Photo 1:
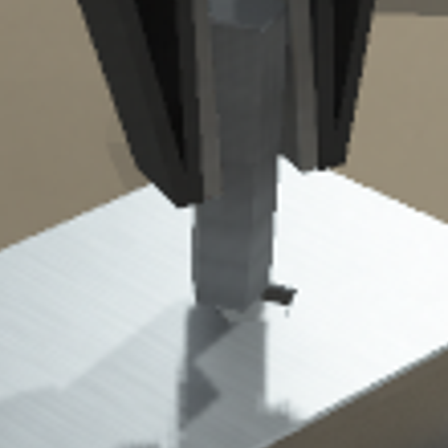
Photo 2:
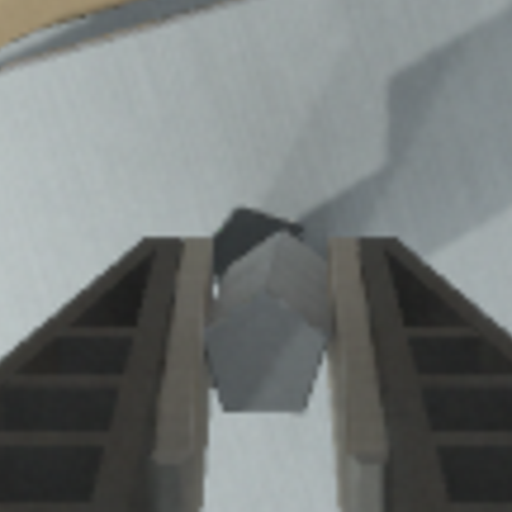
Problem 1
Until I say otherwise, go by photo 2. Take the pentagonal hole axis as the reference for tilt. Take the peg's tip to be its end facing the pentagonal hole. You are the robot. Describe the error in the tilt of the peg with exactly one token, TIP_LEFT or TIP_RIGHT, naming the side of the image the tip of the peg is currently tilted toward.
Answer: TIP_RIGHT
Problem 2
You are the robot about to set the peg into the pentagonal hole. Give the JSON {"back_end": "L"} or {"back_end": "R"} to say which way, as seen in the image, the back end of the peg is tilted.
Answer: {"back_end": "L"}
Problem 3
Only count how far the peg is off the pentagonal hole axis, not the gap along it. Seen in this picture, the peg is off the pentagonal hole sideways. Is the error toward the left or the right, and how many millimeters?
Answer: Toward the right, 2.1 mm
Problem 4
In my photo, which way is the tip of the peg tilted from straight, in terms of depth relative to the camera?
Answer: Away from the camera
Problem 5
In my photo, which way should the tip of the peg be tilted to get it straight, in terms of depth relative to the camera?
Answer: Toward the camera
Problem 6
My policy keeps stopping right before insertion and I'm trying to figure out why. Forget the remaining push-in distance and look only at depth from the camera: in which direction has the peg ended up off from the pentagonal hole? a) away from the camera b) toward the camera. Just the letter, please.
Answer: a
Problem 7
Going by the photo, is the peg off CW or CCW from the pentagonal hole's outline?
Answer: It's off 16.4° CW.
